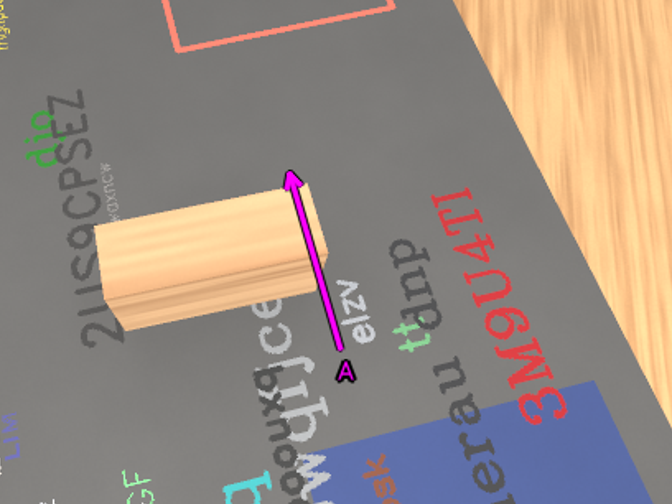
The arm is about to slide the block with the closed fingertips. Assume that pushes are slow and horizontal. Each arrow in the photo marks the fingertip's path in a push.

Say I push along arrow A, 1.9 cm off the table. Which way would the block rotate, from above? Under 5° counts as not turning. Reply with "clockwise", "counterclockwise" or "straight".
counterclockwise
